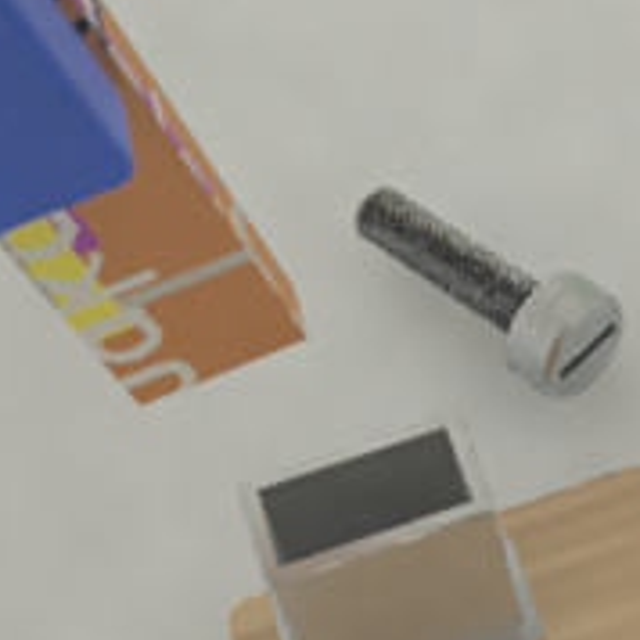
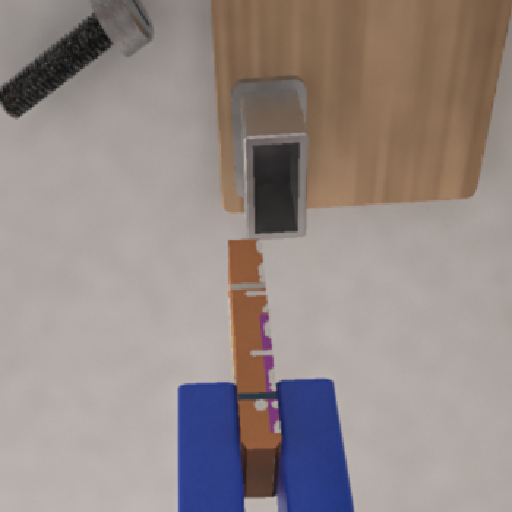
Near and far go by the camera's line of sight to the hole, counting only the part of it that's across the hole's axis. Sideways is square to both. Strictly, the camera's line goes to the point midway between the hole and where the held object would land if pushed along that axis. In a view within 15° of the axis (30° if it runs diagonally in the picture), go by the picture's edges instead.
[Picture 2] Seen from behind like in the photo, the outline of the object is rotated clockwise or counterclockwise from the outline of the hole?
clockwise

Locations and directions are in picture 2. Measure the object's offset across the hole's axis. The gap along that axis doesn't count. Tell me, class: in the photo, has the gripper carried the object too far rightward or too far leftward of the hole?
It has carried it too far leftward.

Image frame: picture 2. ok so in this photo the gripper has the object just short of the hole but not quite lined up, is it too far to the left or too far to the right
too far to the left

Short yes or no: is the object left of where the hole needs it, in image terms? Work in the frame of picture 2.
Yes

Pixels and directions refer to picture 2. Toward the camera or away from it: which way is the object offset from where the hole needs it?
Away

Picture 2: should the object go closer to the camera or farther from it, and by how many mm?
closer to the camera, 8 mm

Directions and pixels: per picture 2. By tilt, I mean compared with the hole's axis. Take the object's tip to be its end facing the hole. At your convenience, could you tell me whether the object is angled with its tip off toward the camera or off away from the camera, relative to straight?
Toward

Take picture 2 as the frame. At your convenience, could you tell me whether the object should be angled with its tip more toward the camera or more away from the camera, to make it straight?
Away
